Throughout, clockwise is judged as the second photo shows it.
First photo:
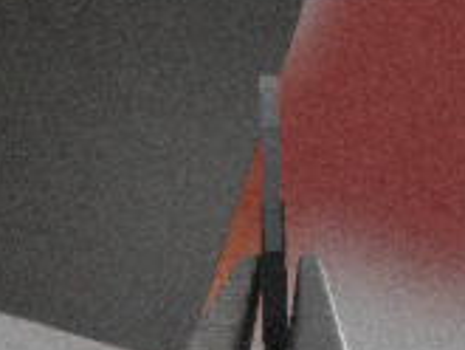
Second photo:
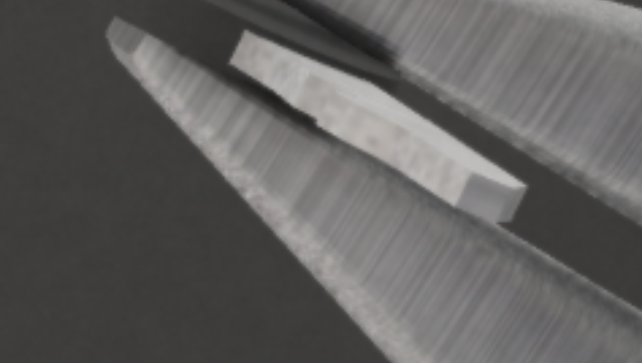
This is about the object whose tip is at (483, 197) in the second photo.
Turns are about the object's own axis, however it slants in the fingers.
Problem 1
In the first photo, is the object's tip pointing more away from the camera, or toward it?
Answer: toward
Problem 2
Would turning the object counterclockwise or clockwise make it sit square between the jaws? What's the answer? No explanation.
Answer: clockwise
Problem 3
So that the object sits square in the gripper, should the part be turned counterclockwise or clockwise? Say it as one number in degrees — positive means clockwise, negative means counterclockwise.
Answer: 7
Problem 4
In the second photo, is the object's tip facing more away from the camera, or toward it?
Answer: toward
